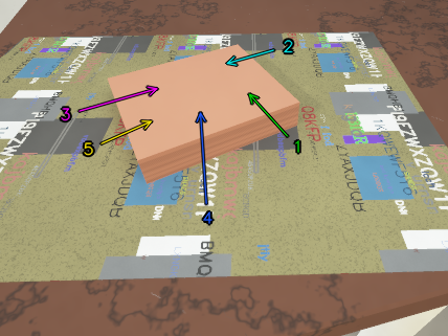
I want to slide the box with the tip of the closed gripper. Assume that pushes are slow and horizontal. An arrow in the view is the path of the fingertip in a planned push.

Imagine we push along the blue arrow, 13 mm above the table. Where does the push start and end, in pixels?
From [206, 203] to [200, 113]

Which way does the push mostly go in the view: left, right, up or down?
up

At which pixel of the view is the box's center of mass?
[200, 101]

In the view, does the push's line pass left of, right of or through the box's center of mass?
Through it

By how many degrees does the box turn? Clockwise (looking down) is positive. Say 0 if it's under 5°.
0
